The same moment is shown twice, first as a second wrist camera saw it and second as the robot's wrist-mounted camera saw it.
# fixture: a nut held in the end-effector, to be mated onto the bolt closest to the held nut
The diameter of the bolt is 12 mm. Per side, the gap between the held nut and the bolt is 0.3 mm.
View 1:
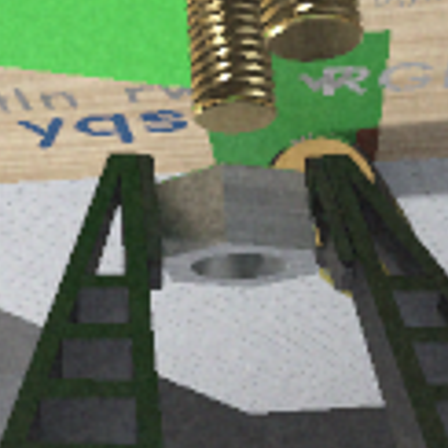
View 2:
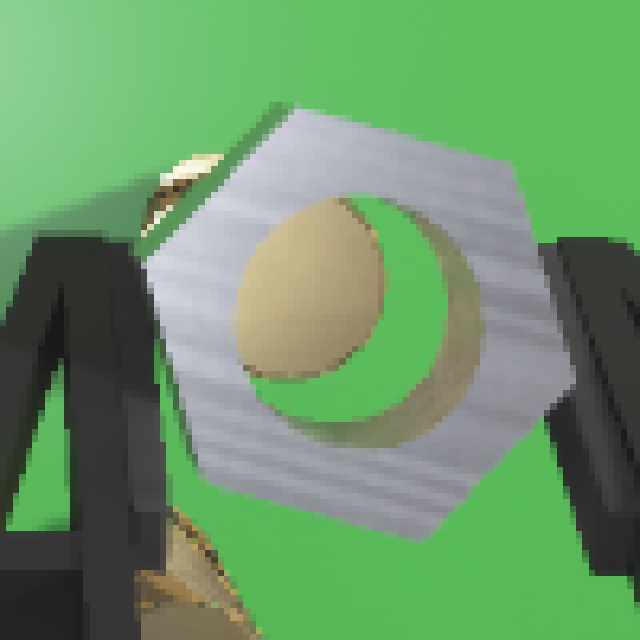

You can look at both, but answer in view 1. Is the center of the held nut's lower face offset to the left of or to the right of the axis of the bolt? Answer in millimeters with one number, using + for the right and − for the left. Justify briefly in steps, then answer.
Leading end at (233, 189), bolt at (235, 118)
Gap along the axis ≈ 10.3 mm
Pushed straight on, it lands at (228, 117)
Its miss has a component of 6.6 px to the left
Scale that way ≈ 7.34 px/mm
Offset = 6.6 / 7.34 = 0.9 mm
=> -0.9
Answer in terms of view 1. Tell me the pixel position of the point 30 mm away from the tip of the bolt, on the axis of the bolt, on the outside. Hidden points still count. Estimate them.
(252, 345)
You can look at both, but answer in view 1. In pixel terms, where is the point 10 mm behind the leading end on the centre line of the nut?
(239, 265)
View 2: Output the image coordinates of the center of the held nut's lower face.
(330, 304)
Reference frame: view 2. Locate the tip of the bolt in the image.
(287, 280)
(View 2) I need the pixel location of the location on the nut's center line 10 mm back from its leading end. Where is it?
(358, 322)
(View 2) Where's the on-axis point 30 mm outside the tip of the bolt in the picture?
(370, 334)
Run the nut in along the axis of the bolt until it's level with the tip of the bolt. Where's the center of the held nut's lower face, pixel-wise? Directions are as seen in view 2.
(304, 287)
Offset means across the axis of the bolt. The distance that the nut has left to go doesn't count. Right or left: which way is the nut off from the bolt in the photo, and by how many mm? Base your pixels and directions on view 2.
Right, 1.0 mm
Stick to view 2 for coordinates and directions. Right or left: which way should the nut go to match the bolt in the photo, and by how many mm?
Left, 1.0 mm
